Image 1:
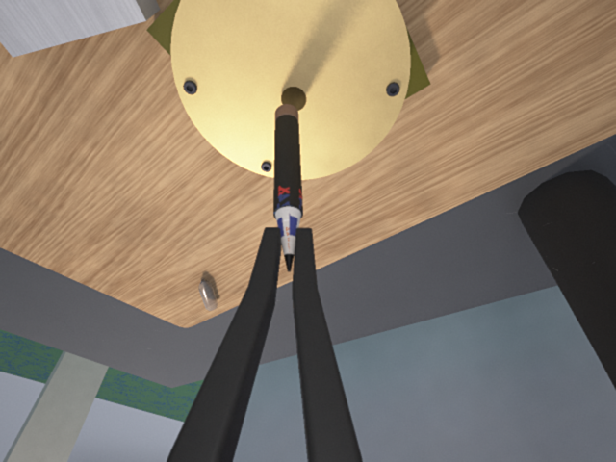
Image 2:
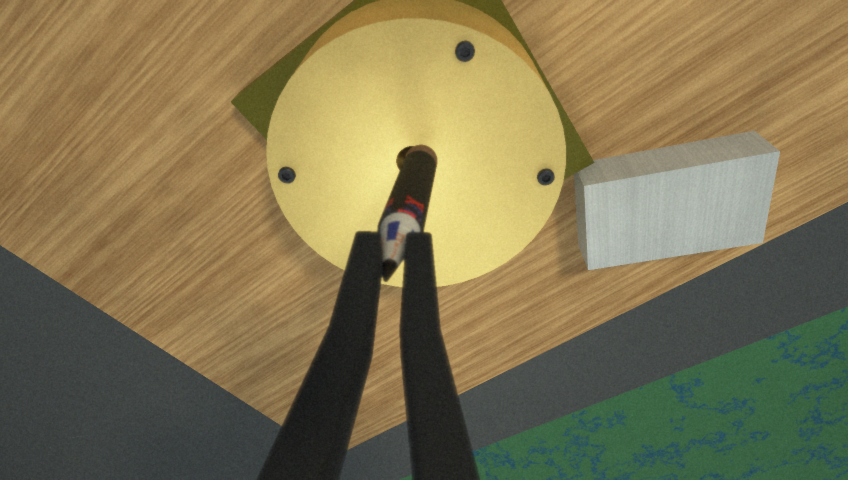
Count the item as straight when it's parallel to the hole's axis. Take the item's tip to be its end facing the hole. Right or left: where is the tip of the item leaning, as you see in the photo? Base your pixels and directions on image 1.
left
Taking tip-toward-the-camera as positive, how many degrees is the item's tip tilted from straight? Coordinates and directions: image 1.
9 degrees
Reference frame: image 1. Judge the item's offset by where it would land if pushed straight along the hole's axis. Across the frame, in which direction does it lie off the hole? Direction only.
left
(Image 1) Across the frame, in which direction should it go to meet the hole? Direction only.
right
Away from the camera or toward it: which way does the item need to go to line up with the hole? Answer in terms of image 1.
toward
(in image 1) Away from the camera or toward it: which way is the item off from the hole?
away
